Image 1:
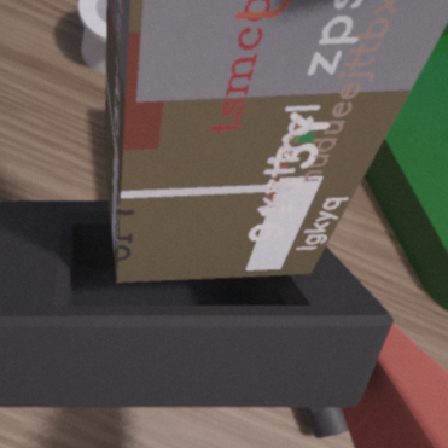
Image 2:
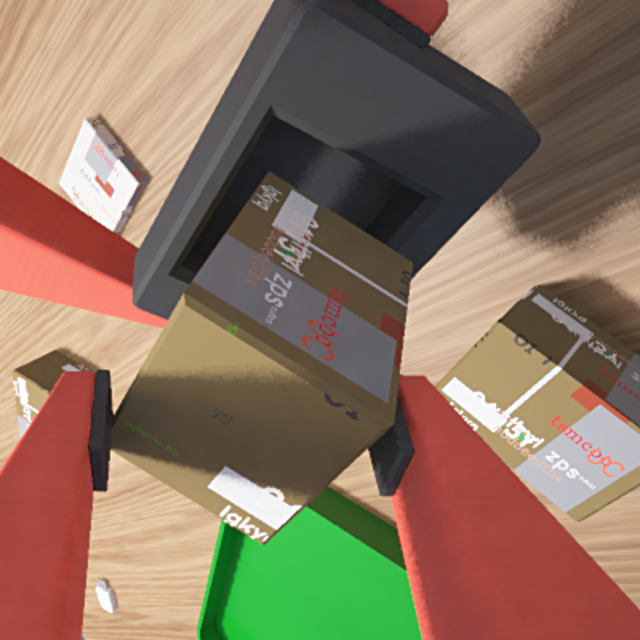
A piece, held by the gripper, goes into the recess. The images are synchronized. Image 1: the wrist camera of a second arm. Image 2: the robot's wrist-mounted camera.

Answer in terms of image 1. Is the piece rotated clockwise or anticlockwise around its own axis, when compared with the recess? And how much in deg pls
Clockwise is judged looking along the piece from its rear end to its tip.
2 degrees anticlockwise

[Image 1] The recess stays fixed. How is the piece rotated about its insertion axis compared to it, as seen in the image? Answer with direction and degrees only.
counterclockwise 2 degrees

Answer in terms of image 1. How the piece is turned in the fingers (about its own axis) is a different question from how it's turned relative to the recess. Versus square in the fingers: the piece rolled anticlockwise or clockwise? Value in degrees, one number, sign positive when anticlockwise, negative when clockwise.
-25

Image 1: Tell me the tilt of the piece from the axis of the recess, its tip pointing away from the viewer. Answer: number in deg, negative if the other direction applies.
+21

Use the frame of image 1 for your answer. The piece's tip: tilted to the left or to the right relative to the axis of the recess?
left

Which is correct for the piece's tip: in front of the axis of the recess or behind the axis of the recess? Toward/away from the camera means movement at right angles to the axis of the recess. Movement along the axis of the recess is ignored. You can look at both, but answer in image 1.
behind
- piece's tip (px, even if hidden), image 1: (196, 215)
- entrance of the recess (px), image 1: (165, 250)
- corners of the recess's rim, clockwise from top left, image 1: (72, 215), (236, 214), (292, 298), (66, 299)
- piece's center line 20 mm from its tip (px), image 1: (219, 110)
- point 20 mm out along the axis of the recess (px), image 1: (175, 134)
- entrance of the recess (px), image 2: (298, 239)
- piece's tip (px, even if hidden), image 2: (294, 280)
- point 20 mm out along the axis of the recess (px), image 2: (312, 302)
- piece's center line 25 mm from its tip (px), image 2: (268, 342)
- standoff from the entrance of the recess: 6 mm
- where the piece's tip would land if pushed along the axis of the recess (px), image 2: (291, 263)
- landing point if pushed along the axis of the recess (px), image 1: (192, 245)

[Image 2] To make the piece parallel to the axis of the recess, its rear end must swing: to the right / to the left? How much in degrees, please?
14 degrees right

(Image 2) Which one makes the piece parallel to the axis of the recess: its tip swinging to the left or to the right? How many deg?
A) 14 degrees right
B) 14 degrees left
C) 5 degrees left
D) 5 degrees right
B
